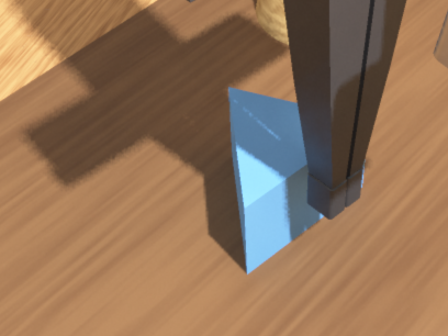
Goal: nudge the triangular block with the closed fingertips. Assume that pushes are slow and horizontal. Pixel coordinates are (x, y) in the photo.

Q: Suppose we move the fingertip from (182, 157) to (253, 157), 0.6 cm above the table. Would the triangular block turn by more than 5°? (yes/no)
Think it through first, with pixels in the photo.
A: In the photo, it goes mostly right.
The center of mass is at (280, 170). Projected to the push's height, it's at (280, 193).
The push's line passes above the center of mass.
Pushing right, above the center of mass, turns it clockwise.
Answer: yes
